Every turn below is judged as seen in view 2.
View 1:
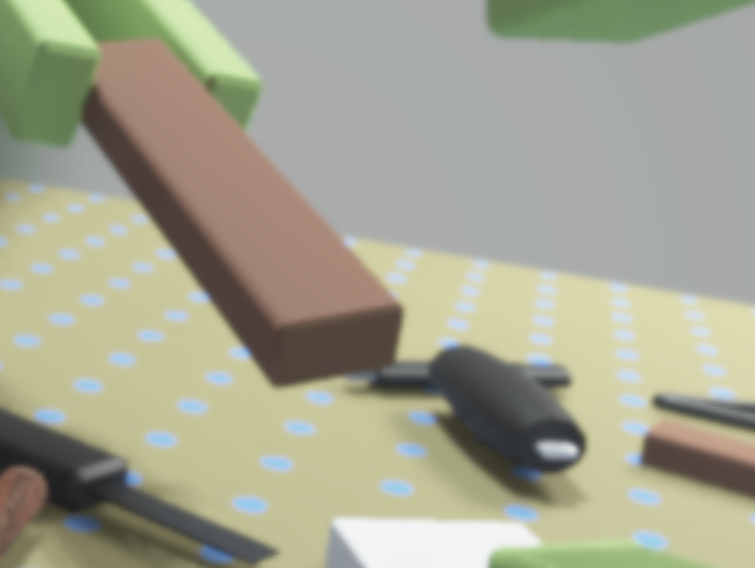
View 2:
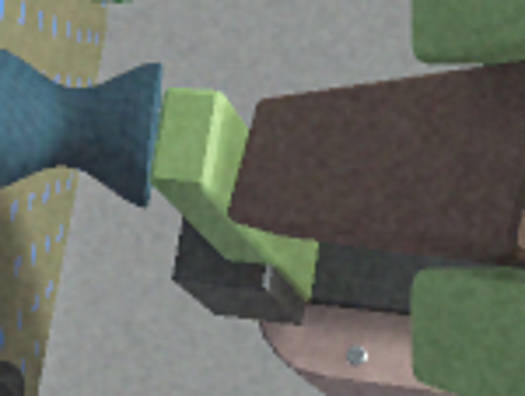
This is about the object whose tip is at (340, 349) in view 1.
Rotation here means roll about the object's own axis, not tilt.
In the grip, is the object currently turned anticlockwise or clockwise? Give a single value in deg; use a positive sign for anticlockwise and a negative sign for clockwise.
-16.1
